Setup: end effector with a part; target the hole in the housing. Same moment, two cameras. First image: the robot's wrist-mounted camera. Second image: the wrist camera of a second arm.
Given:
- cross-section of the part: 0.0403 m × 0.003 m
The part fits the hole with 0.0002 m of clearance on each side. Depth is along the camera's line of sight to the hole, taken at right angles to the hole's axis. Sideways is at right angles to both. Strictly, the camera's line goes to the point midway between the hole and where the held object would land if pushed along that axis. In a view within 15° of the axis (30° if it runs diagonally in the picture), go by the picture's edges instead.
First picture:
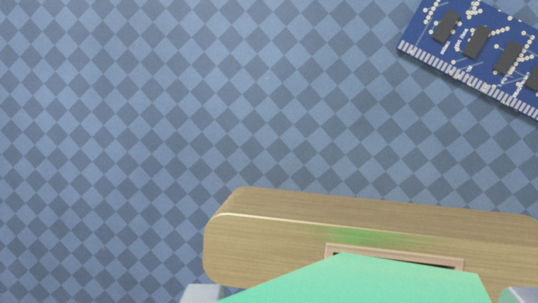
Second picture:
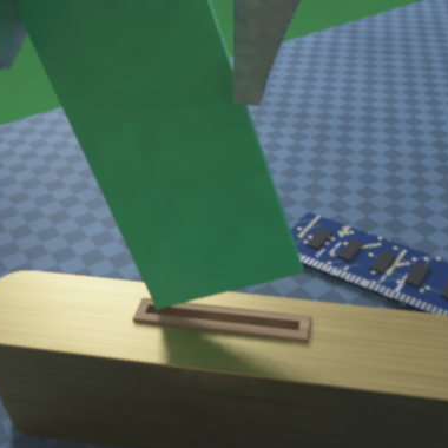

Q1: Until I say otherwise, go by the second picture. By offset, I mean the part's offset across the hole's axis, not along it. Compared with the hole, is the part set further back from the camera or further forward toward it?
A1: Further back

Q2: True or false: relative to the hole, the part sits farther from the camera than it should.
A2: True

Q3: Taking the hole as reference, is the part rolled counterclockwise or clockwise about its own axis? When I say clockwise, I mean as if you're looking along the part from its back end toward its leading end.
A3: counterclockwise

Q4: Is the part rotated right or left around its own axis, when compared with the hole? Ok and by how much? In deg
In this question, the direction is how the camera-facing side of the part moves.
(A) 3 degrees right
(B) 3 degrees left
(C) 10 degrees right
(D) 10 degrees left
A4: A

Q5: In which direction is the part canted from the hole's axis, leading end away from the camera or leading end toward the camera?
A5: toward

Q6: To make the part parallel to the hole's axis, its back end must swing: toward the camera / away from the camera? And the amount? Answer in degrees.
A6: 20 degrees toward

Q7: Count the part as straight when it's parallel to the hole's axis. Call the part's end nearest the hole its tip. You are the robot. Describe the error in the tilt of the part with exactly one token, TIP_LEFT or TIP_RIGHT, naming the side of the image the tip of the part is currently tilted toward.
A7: TIP_RIGHT

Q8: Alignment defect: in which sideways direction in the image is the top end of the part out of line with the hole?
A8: Left

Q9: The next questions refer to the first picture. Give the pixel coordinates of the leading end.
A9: (404, 266)

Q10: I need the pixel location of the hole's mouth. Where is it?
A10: (392, 263)

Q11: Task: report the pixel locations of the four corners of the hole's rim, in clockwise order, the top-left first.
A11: (333, 252), (455, 266), (454, 275), (332, 261)

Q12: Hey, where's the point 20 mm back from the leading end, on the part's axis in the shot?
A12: (396, 276)

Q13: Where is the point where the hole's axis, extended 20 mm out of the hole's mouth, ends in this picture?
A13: (409, 294)

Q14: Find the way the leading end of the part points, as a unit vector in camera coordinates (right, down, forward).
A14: [0.44, 0.15, 0.88]

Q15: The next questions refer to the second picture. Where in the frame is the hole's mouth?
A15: (221, 317)

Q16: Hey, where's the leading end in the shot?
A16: (228, 289)

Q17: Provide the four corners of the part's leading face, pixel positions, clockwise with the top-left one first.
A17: (159, 304), (303, 268), (302, 273), (156, 309)

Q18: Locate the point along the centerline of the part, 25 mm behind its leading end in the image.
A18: (191, 200)

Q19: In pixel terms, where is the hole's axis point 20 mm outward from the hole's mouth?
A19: (216, 258)

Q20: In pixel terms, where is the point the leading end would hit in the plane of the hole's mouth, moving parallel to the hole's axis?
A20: (229, 310)

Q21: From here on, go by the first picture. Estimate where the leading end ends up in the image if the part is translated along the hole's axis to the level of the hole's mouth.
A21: (398, 256)

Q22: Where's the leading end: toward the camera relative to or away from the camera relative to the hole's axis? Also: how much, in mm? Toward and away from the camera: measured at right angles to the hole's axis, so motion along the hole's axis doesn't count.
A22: 1 mm toward

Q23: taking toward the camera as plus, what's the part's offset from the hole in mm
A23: +1 mm
